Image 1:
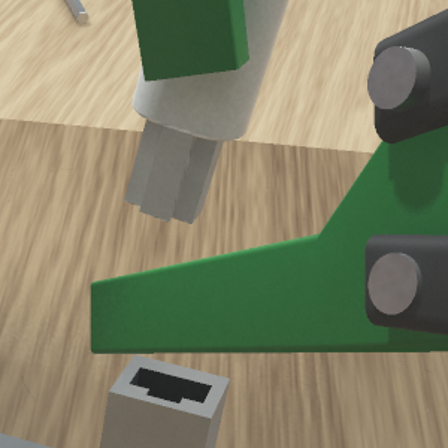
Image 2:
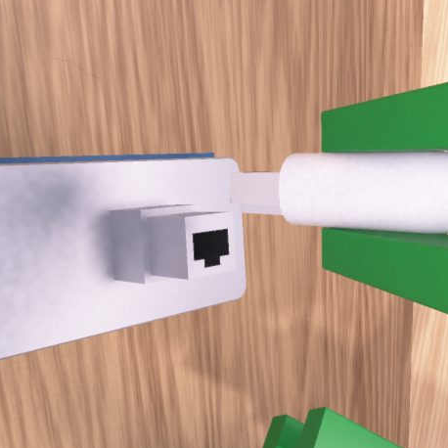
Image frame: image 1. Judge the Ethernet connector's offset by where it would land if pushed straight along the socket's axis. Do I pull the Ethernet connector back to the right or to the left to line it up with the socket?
right
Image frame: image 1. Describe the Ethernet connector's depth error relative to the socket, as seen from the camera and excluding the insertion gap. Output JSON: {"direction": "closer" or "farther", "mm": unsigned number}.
{"direction": "farther", "mm": 15.9}
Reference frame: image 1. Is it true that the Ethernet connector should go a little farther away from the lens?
No
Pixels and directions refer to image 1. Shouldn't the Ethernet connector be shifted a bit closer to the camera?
Yes
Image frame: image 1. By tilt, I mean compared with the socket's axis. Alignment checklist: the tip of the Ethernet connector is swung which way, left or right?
left
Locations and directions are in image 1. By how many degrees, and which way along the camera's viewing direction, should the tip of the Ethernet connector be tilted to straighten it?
4° toward the camera
